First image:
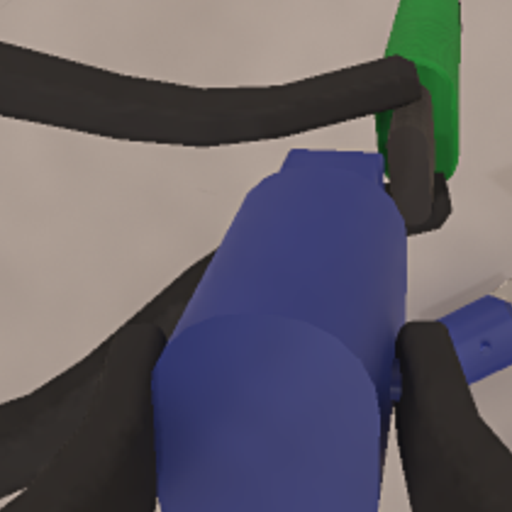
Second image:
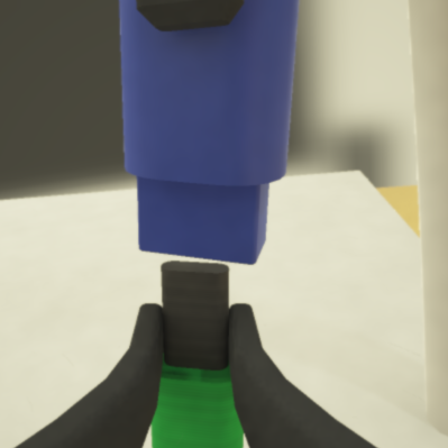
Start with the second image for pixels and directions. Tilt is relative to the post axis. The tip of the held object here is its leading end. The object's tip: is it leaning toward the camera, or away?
away
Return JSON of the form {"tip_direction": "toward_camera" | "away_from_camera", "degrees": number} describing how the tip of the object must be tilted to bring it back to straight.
{"tip_direction": "toward_camera", "degrees": 2}
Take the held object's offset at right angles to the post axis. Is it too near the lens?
Yes
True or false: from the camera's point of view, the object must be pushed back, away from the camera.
True
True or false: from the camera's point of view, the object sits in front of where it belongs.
True
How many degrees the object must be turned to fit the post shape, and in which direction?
6° counterclockwise
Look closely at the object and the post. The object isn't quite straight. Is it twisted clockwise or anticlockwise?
clockwise
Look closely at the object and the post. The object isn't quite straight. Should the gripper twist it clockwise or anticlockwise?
anticlockwise
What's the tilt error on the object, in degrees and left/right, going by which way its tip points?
2° left
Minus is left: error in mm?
1.5 mm
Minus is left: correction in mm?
-1.5 mm
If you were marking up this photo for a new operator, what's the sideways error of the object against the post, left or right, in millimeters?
Right, 1.5 mm
